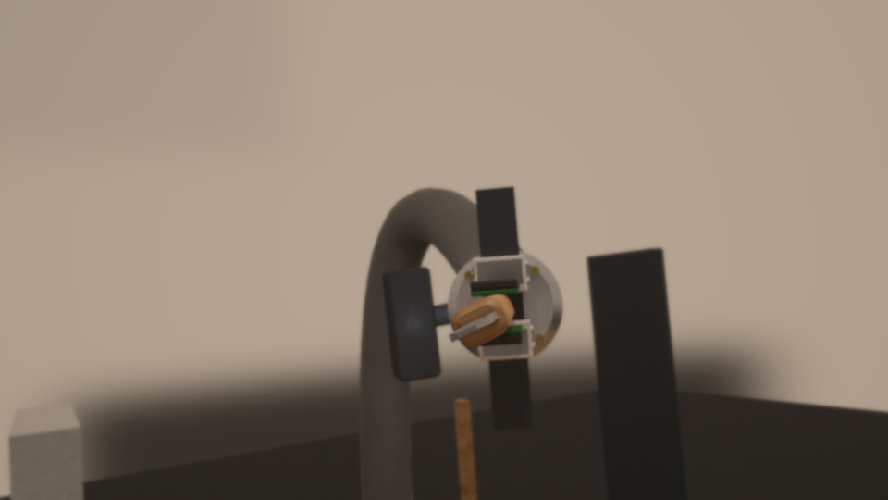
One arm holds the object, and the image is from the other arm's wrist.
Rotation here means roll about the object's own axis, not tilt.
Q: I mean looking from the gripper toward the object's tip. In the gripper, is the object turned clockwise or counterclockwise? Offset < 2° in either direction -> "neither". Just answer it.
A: clockwise

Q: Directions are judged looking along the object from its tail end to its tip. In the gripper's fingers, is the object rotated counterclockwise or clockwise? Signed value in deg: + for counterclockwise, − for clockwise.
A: -22

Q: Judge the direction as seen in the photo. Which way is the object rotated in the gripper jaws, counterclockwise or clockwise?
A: counterclockwise

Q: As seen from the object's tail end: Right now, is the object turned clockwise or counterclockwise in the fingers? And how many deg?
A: 22° clockwise
